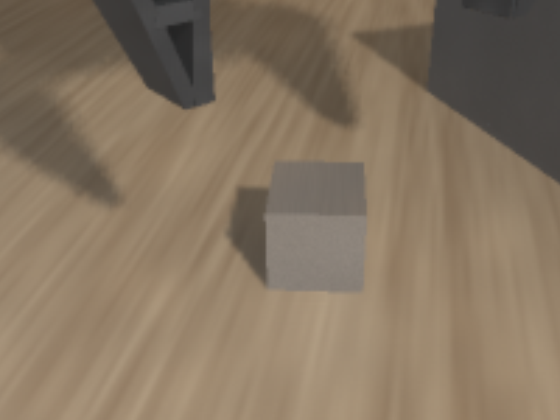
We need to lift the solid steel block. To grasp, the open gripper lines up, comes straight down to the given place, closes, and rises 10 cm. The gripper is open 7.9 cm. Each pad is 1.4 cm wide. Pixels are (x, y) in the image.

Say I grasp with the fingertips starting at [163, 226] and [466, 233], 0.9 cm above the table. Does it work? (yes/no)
yes
